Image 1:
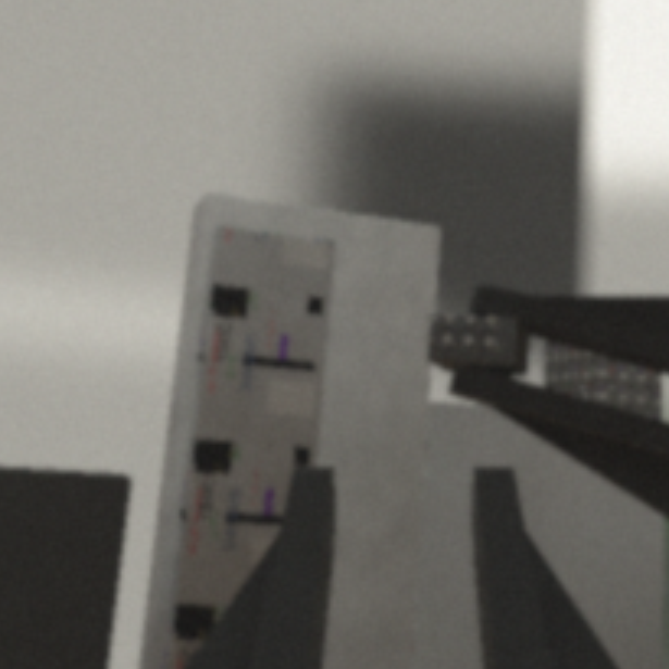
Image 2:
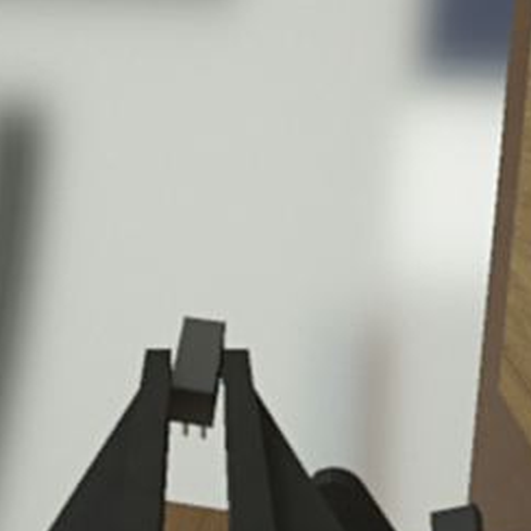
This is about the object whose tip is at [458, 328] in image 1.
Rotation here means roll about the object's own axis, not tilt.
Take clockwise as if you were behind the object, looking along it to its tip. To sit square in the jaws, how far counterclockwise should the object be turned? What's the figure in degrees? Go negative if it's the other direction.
9

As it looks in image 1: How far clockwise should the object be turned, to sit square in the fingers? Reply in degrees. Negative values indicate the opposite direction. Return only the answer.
9

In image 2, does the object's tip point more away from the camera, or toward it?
away

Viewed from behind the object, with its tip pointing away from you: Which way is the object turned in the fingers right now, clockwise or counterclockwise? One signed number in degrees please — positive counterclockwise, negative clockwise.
-9

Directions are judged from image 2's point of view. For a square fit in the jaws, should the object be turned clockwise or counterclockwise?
counterclockwise
